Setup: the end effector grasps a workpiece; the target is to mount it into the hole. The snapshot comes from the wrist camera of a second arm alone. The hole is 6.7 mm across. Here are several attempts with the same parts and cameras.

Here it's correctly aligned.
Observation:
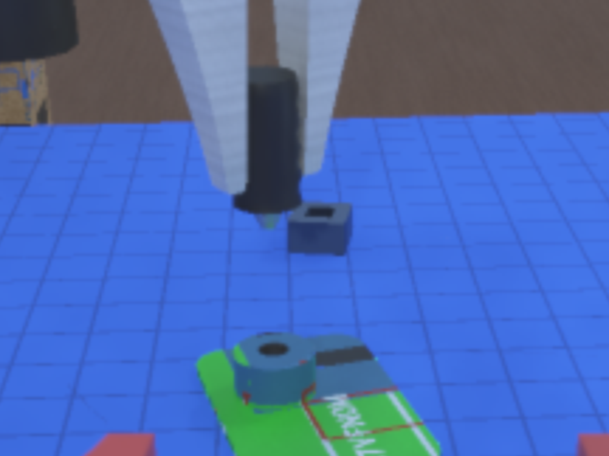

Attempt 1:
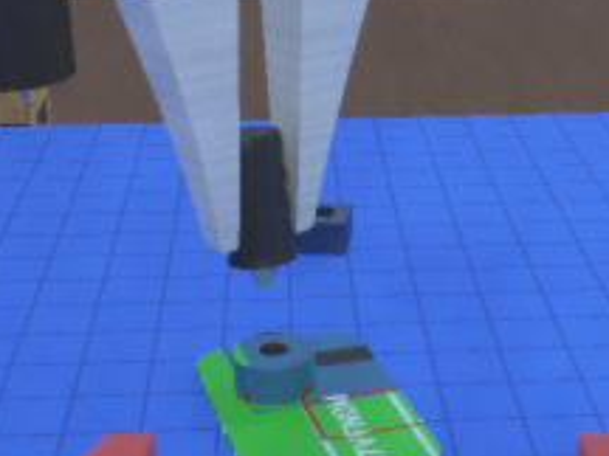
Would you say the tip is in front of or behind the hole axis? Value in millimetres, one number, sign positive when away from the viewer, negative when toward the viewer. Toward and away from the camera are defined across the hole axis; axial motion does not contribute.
-4.7

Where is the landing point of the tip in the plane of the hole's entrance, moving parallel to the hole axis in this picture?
(268, 358)

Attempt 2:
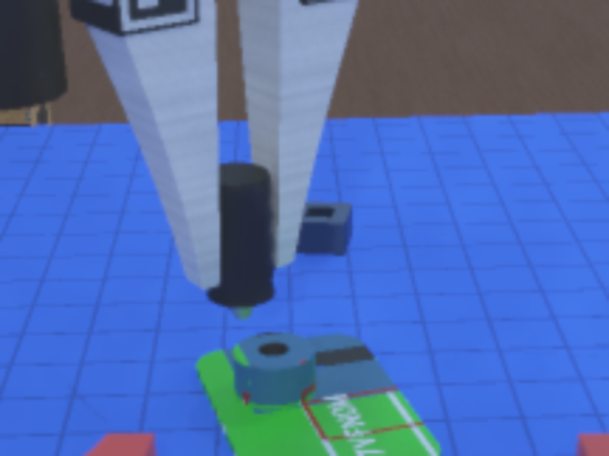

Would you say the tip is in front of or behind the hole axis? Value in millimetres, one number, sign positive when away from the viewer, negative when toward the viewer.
-3.4

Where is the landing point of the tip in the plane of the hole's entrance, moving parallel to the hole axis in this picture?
(244, 357)

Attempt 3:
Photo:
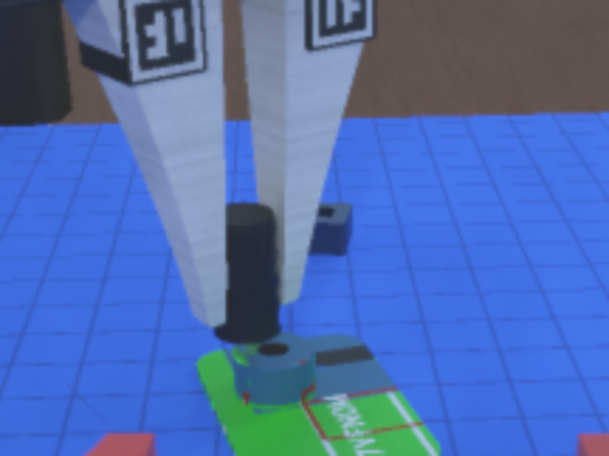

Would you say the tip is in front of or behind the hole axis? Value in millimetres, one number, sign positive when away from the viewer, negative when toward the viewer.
-3.1

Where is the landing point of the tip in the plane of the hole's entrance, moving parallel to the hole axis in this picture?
(248, 356)

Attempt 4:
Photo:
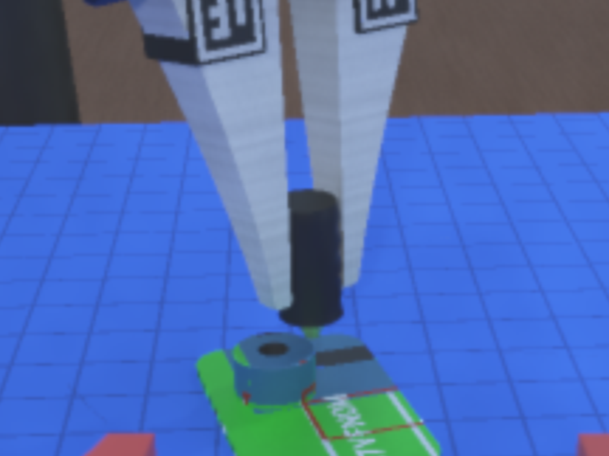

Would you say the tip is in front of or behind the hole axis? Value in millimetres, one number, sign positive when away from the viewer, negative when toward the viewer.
6.2

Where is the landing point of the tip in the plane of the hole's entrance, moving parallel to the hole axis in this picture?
(312, 336)

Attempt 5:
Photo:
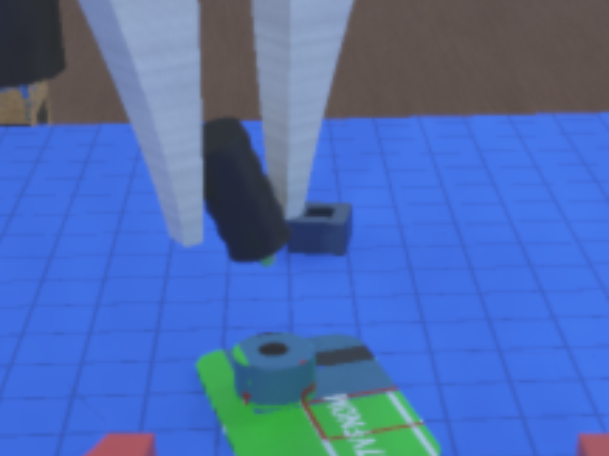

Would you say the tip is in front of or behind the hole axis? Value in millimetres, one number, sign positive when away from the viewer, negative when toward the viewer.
2.9

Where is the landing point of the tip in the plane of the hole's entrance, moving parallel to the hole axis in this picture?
(272, 343)

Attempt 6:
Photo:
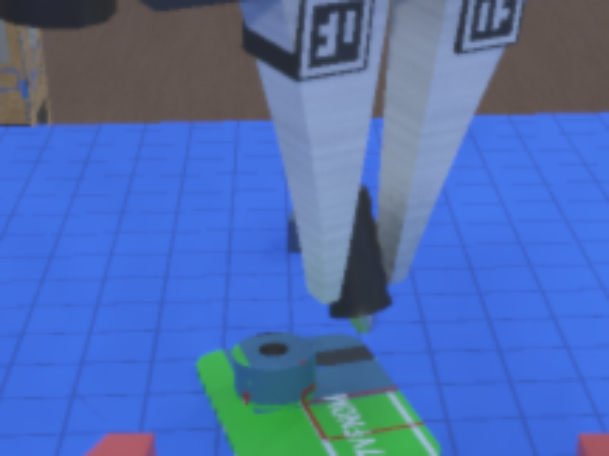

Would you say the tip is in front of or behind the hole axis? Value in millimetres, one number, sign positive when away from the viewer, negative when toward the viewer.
6.1

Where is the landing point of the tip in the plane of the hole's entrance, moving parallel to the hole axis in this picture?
(365, 335)

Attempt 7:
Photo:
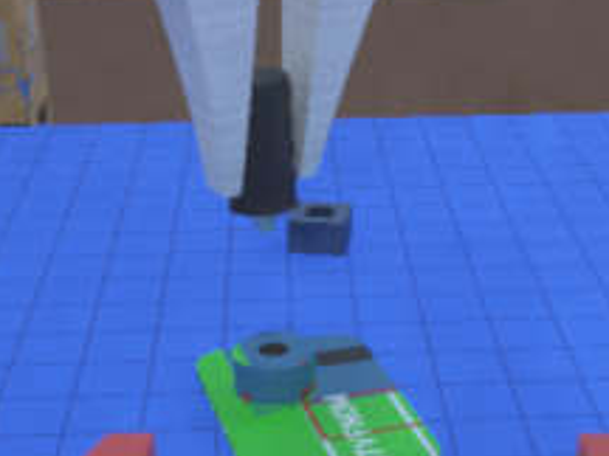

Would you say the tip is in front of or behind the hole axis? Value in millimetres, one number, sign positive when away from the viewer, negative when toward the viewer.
-1.5

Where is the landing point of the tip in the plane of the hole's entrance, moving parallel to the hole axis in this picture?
(270, 352)
